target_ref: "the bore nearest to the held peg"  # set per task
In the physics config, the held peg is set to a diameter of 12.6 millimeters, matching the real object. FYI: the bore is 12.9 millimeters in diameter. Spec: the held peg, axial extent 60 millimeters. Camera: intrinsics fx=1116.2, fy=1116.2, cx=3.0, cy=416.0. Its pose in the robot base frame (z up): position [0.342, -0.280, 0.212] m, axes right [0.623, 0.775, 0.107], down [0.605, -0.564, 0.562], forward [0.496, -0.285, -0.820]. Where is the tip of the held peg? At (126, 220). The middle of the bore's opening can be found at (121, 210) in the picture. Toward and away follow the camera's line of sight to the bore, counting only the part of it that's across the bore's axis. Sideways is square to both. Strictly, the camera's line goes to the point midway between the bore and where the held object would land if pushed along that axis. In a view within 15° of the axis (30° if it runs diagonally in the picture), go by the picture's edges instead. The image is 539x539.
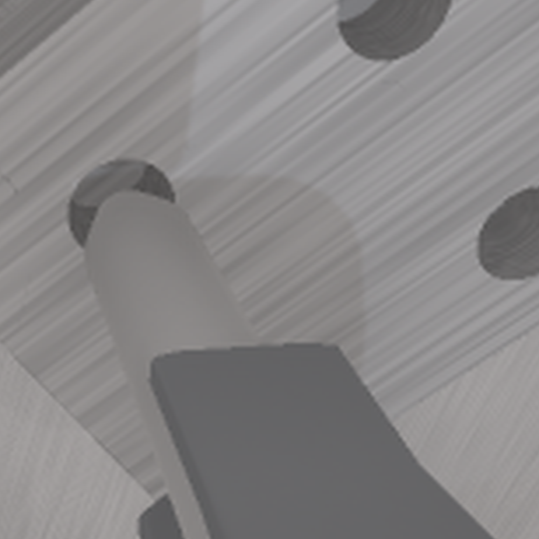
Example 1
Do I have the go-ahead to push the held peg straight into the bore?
Yes. It's lined up and straight, so guide it straight in.
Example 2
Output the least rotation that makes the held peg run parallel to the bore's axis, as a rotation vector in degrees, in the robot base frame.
[0, 0, 0]
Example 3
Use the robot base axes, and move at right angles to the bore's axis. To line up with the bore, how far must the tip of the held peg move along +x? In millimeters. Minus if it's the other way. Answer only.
0
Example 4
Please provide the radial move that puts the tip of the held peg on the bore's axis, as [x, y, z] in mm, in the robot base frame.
[-0.1, 0.0, 0.0]
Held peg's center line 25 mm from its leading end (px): (177, 328)
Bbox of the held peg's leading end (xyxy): [94, 190, 158, 250]
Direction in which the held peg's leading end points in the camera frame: [-0.11, -0.56, 0.82]
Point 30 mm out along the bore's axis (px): (182, 339)
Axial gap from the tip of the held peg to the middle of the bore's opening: 3 mm
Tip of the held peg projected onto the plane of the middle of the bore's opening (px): (122, 211)
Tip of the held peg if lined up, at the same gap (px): (126, 220)
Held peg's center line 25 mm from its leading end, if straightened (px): (177, 327)
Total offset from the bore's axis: 0 mm
